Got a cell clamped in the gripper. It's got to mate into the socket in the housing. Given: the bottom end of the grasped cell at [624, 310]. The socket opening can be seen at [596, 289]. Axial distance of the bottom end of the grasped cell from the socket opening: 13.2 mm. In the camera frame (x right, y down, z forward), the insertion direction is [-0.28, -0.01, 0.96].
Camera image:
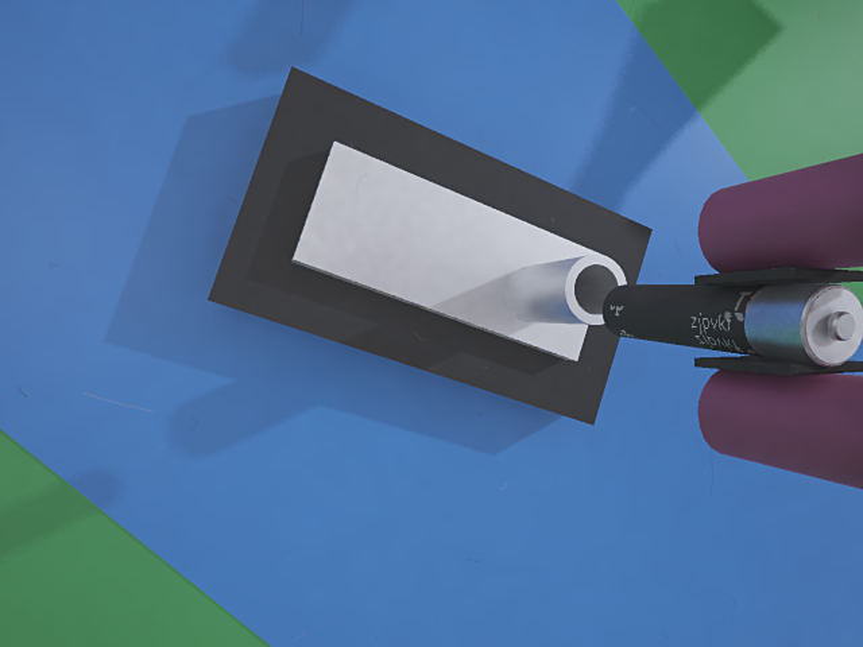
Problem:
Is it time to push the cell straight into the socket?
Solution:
Not yet. Tilt the cell's back end 3° up in the image, pivoting on its tip. Shift the cell 4.7 mm up in the image and 2.4 mm away from the camera. Then push it straight in.
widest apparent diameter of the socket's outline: 51 px
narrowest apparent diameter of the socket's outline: 44 px
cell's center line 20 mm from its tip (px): [696, 315]
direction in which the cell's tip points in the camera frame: [-0.27, -0.06, 0.96]
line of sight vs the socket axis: 33°
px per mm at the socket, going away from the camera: 3.9
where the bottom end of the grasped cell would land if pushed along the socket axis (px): [587, 311]
